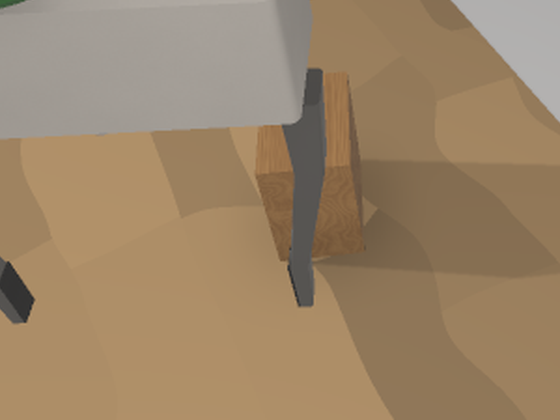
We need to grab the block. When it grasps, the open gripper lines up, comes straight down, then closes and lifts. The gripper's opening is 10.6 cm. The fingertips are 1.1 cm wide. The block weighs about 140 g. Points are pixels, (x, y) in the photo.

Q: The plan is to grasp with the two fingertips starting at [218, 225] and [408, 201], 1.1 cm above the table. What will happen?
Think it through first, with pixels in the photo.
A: Way in: clear.
The fingers overlap it by 6.2 cm from their tips.
Width at the pads: 4.6 cm
Once gripped, the pads press on it head-on.
Weight: about 140 g
Center of mass: [313, 166], 1.2 cm horizontally from the middle of where it's gripped
The pads can hold that.
Answer: It's held firmly, and lifts cleanly.
